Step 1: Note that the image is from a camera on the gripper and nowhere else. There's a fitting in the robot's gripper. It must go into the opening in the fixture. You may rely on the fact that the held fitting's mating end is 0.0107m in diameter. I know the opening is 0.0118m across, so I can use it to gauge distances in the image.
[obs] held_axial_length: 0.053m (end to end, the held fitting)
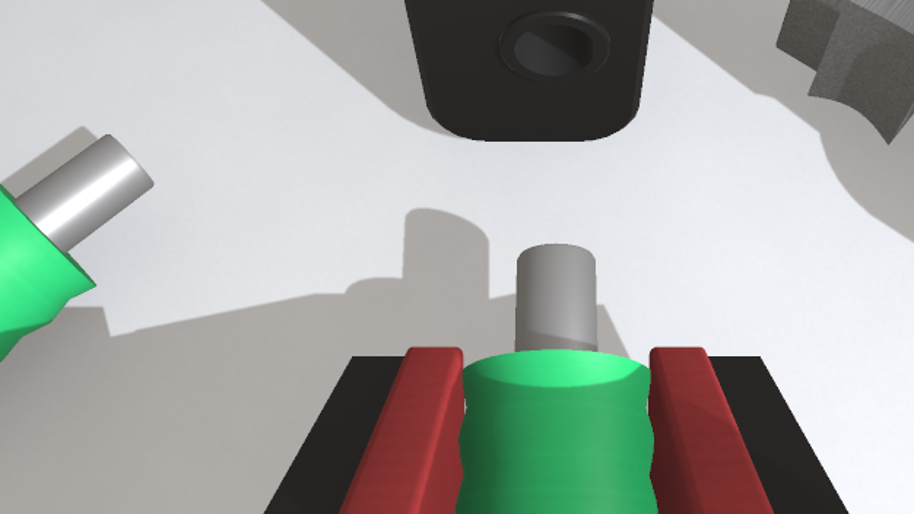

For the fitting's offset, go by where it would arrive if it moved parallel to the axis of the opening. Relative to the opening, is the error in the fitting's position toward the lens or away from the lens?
Away from the lens

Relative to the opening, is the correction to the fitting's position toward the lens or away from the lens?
Toward the lens

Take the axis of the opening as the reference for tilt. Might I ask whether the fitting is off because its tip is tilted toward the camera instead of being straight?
Yes

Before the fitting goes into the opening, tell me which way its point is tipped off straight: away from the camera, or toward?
Toward
